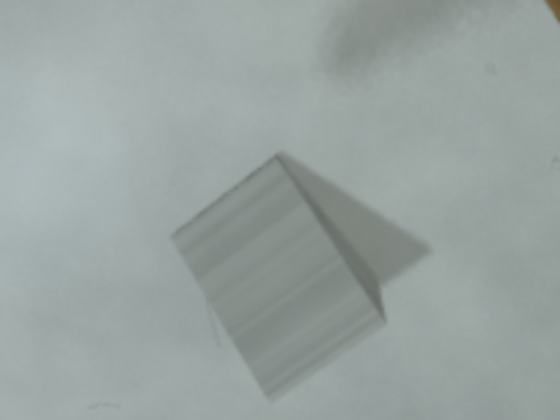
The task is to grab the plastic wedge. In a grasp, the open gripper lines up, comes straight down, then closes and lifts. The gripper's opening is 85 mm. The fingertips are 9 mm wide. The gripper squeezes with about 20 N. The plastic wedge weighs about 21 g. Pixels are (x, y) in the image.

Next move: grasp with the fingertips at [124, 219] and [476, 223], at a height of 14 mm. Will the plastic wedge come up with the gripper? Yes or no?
No
